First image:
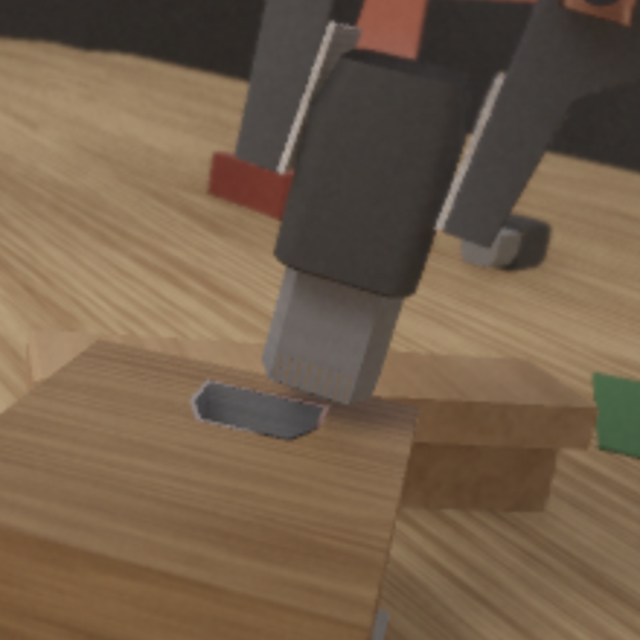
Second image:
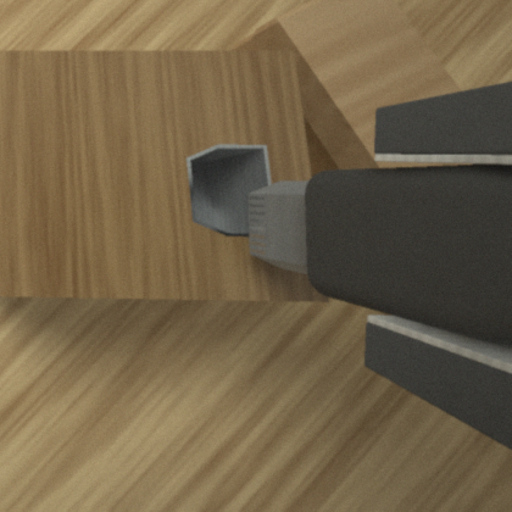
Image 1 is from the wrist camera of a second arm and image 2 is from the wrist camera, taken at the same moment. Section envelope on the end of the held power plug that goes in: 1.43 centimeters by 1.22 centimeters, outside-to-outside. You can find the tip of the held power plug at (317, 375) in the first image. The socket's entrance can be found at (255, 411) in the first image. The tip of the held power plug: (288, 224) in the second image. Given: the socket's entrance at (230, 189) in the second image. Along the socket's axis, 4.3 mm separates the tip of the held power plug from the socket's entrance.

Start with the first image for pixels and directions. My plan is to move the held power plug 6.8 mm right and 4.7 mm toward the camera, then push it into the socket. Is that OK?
Not yet. That move goes the wrong way. Tilt the held power plug's tail end 6° left and 5° away from the camera, pivoting on its tip. Move the held power plug 6.8 mm left and 4.7 mm toward the camera. Then slide it straight in.
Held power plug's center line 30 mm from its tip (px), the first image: (384, 144)
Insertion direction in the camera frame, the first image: [-0.10, 0.95, 0.30]
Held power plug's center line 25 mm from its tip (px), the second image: (463, 243)
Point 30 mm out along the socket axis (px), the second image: (422, 162)
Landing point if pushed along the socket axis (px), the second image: (267, 225)
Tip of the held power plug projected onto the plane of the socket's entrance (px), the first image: (311, 407)
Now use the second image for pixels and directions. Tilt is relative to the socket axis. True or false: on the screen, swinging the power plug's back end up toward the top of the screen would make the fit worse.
False
